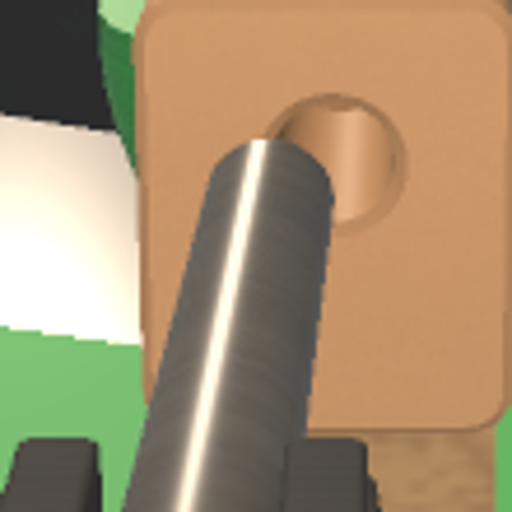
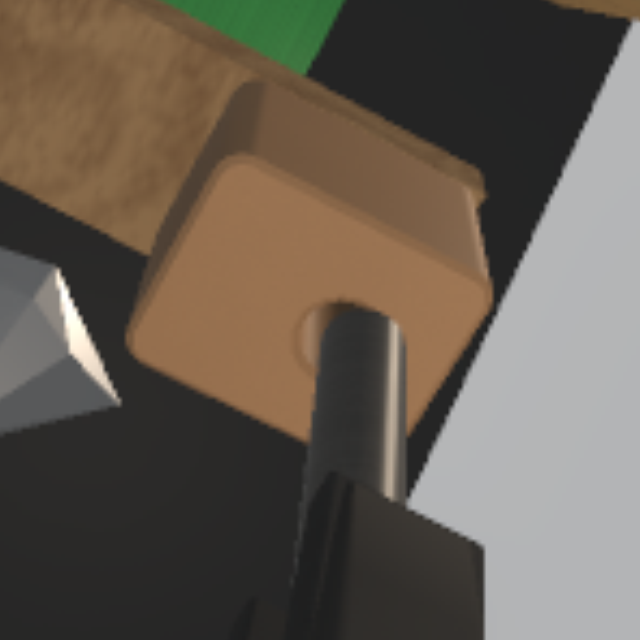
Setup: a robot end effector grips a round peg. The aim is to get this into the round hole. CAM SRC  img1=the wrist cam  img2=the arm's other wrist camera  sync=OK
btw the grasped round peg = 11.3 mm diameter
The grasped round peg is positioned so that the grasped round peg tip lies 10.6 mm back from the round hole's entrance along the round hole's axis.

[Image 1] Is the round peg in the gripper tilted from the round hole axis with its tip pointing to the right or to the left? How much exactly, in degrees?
right, 1°
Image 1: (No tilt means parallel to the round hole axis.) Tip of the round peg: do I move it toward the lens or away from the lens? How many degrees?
Away from the lens, 3°
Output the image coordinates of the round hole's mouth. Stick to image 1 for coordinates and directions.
[332, 166]
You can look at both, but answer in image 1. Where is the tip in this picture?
[270, 199]
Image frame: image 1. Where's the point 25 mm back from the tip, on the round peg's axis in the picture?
[246, 322]
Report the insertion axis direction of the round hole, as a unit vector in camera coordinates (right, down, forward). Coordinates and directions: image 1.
[0.00, -0.24, 0.97]
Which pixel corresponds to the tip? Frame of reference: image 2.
[363, 348]
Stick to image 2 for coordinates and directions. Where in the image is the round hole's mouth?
[341, 342]
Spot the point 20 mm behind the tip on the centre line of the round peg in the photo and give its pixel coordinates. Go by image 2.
[359, 414]
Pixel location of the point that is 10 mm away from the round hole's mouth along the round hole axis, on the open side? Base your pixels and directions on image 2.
[340, 375]
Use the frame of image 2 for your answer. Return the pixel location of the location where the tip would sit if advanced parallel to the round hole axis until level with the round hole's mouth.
[362, 314]
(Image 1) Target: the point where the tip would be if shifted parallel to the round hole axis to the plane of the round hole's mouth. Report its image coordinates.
[275, 160]
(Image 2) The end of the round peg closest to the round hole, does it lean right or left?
It leans right.
